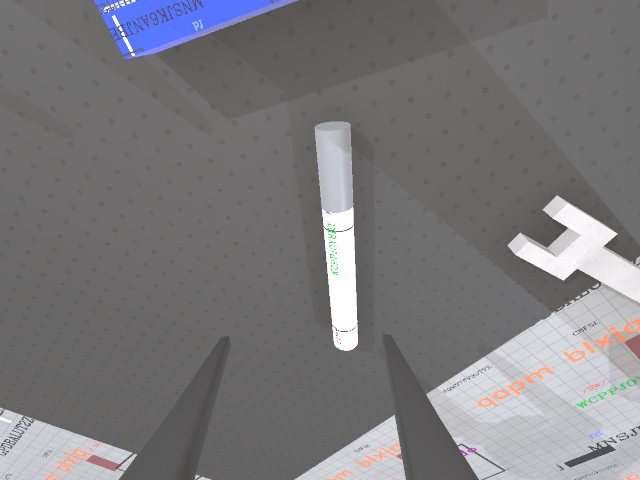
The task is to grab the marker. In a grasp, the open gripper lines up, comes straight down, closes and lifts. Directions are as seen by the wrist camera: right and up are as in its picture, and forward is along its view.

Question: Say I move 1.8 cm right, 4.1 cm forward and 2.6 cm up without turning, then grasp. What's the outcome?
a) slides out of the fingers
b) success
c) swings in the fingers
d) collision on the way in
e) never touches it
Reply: e

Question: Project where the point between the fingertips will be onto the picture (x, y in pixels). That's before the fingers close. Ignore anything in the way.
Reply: [343, 266]

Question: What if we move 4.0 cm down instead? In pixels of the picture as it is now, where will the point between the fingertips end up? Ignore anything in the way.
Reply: [305, 437]

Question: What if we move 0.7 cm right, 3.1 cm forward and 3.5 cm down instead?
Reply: [321, 393]

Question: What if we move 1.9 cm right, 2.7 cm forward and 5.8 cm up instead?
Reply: [348, 203]

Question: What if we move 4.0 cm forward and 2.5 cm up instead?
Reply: [308, 269]
